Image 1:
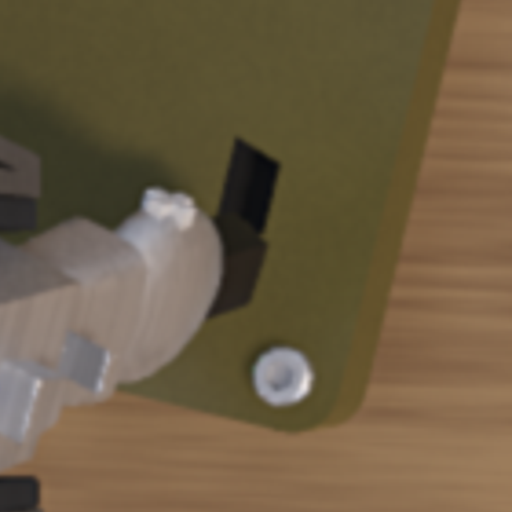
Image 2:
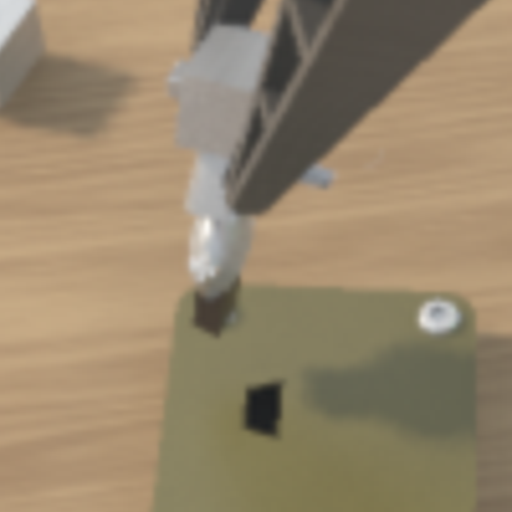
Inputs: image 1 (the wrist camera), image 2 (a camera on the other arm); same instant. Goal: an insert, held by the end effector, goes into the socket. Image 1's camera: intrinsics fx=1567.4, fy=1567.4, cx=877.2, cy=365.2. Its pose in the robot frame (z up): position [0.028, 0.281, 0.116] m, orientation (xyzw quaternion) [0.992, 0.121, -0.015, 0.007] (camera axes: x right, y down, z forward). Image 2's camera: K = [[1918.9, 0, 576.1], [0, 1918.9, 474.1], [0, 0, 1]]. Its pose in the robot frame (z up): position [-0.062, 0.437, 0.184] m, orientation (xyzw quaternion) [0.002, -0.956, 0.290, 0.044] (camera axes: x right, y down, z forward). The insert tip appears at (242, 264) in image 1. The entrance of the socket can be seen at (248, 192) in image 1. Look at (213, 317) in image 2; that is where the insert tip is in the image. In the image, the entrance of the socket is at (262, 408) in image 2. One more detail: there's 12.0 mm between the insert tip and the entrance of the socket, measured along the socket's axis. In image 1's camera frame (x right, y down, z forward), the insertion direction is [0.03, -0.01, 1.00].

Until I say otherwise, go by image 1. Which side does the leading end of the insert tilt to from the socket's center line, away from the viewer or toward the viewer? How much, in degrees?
Toward, 9°
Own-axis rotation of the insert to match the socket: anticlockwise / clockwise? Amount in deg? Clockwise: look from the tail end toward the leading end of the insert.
Anticlockwise, 12°
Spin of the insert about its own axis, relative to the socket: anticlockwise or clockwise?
Clockwise
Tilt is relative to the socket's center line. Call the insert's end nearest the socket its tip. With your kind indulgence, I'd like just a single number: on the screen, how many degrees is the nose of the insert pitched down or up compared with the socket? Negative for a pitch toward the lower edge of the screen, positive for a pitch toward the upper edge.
+15°
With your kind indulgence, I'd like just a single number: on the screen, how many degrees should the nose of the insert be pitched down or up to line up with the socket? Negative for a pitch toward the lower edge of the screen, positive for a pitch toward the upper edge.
-15°
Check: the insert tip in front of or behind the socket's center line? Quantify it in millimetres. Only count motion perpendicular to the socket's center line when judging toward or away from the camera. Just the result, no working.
In front, 6.0 mm
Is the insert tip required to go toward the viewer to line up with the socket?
No
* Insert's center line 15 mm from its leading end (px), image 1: (131, 297)
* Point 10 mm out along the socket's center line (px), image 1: (201, 181)
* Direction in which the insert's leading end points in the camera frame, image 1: [0.22, -0.25, 0.94]
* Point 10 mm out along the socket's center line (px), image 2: (258, 365)
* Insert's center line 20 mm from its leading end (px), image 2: (226, 193)
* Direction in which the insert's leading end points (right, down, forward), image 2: [-0.20, 0.75, 0.63]
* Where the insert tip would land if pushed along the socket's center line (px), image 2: (219, 370)
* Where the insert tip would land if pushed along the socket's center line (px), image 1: (295, 270)
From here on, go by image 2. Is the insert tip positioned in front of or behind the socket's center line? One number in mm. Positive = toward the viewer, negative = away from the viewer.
-7.3
